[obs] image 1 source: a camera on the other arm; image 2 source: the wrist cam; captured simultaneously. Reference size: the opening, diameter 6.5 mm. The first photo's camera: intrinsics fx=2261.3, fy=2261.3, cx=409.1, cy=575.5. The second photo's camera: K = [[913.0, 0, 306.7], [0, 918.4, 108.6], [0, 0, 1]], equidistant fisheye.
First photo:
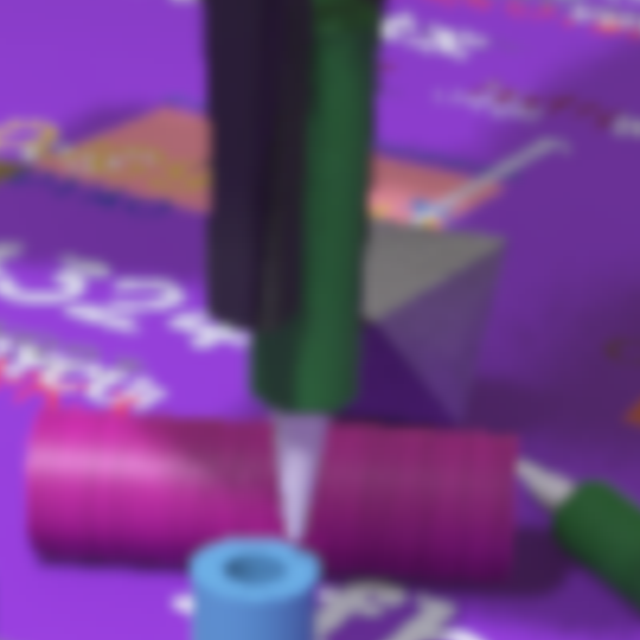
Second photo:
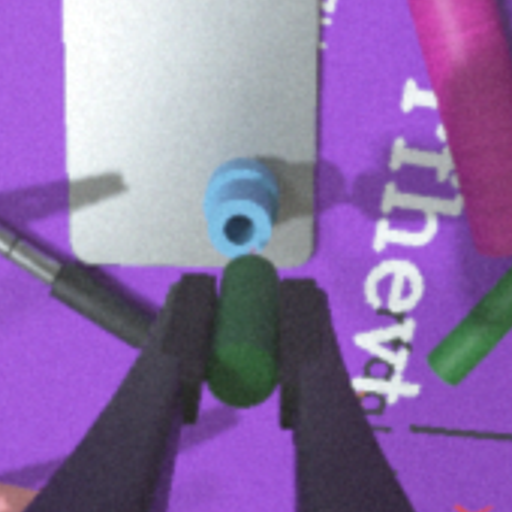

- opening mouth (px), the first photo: [255, 569]
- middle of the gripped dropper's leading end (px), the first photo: [295, 536]
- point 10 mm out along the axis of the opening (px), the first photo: [257, 479]
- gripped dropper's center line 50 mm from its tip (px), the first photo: [318, 47]
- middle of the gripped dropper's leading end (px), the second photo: [253, 249]
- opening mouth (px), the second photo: [239, 229]
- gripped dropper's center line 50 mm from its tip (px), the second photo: [242, 366]
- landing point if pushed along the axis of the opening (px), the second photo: [253, 244]
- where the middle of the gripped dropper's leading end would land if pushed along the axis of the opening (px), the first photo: [294, 563]

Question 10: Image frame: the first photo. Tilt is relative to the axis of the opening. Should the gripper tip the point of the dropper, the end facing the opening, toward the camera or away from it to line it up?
Toward the camera

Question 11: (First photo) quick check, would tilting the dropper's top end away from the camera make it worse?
no

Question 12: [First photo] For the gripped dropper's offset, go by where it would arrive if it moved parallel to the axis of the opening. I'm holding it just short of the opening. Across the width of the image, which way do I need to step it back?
To the left.

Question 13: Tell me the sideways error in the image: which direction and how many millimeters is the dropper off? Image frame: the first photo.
Right, 3.9 mm

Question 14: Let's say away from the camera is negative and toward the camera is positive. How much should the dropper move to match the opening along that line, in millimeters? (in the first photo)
+1.5 mm

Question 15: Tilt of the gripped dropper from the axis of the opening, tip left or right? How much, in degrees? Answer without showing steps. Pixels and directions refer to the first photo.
left, 1 degree

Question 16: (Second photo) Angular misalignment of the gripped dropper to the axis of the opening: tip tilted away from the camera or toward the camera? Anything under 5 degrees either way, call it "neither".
neither
